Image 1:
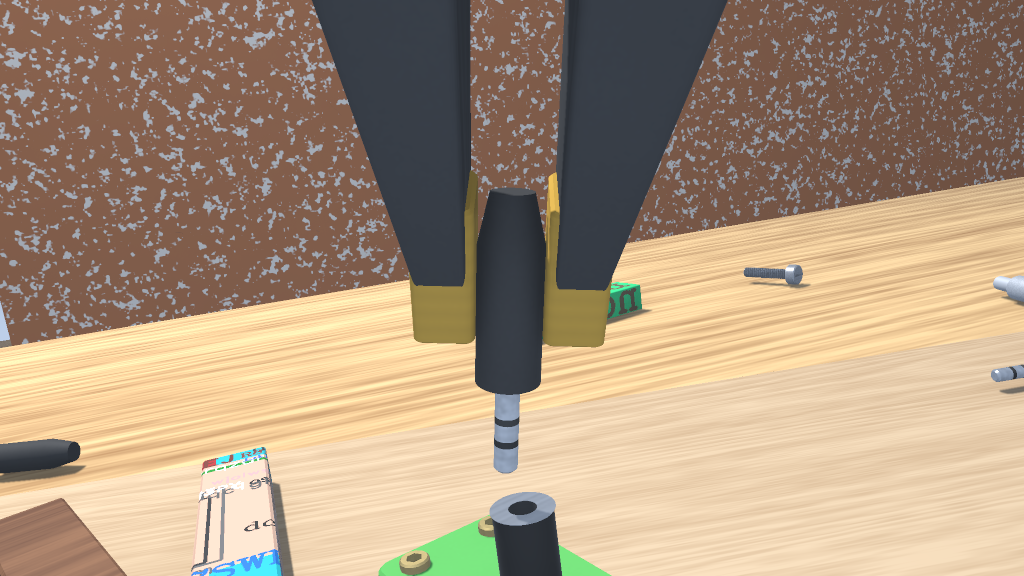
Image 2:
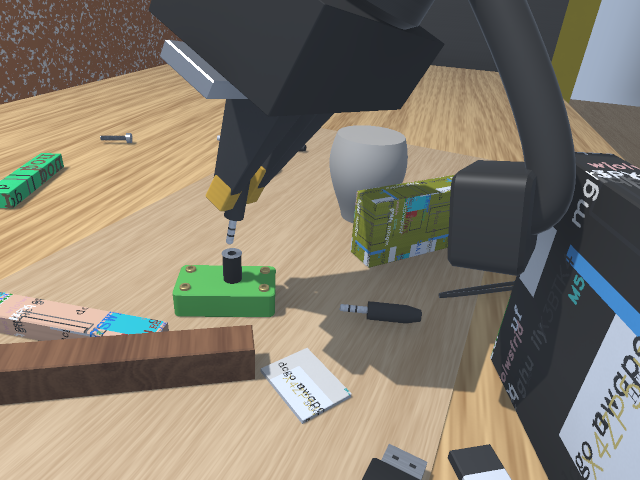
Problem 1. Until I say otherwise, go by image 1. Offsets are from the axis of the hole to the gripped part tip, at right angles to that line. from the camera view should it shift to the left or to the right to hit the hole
to the right
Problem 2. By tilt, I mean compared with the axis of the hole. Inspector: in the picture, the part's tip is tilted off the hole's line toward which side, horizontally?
Left
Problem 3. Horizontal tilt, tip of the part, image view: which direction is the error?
Left
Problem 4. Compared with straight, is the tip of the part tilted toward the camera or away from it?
The tip is tilted 7° away from the camera.
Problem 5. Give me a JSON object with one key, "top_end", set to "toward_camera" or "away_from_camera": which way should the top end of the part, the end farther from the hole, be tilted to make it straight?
{"top_end": "away_from_camera"}
